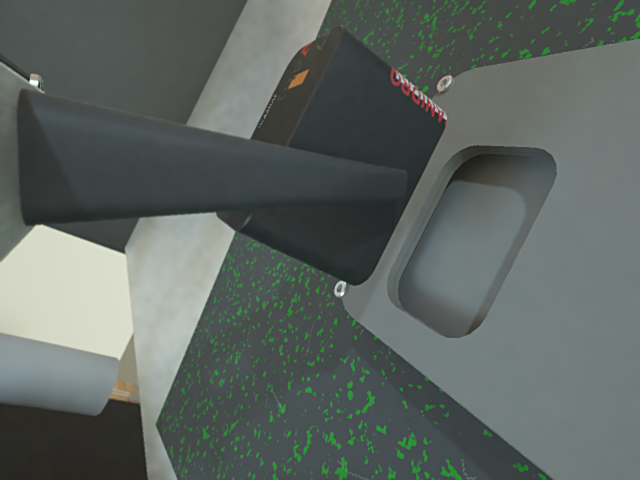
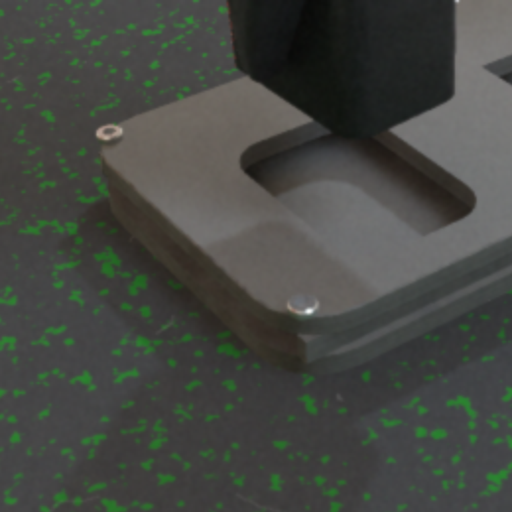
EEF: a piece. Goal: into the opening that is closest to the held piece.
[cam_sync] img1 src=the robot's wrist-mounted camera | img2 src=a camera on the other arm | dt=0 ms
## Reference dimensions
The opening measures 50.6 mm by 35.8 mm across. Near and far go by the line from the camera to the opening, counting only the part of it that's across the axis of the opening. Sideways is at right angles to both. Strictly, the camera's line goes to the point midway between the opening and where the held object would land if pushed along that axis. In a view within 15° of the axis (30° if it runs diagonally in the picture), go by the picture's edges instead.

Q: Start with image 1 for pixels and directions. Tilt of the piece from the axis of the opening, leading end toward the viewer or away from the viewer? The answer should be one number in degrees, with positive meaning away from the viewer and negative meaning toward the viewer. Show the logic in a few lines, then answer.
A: Leading end at (374, 193)
20 mm back along its center line: (306, 151)
If it were straight, that would be at (307, 152)
The difference has a component of 1.4 px away from the viewer
At about 1.77 px/mm, that's 1.4 / 1.77 = 0.8 mm
Its back end leans asin(0.8 / 20) = 2° that way, so its leading end points toward the viewer
So: -2

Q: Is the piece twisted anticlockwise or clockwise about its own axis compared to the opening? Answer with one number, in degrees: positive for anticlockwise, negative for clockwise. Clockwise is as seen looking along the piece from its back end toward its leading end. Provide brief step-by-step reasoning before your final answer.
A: Across its leading end, its midline runs from (333, 274) to (414, 114)
Matched to the opening, that would run from (332, 273) to (415, 113)
So it's rolled about 2° anticlockwise
So: 2

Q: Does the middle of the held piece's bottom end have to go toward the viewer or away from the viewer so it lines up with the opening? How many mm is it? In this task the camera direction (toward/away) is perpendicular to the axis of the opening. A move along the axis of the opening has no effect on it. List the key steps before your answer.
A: Image 1: leading end at (374, 193), opening at (459, 233)
Image 2: leading end at (342, 77), opening at (355, 179)
Let g be the gap along the axis, d the offset away from image 1's camera, and s the offset downward in image 1
s ≈ 3.1 mm
In image 1 it looks 21.2 mm out along the axis: 0.69 g + 0.72 d - 0.01 s = 21.2
In image 2 it looks 19.7 mm out along the axis: 0.84 g - 0.23 d - 0.49 s = 19.7
Solving: g = 26.4 mm, d = 4.2 mm
So: toward, 4.2 mm
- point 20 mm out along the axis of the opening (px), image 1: (408, 199)
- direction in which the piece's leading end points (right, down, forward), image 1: [0.79, 0.41, 0.46]
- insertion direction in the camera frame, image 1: [0.78, 0.39, 0.50]
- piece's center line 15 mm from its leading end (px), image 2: (337, 5)
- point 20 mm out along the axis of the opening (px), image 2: (354, 95)
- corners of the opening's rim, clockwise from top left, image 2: (223, 155), (353, 105), (494, 204), (358, 266)
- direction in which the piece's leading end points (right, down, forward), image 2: [0.04, 0.68, 0.73]
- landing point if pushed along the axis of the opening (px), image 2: (344, 191)
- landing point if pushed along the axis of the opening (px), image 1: (443, 236)

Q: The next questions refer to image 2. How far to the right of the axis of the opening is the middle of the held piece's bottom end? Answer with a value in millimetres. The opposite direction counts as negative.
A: -2.4

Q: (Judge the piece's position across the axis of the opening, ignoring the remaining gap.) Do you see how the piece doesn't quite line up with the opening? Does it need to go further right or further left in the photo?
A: It needs to go further right.
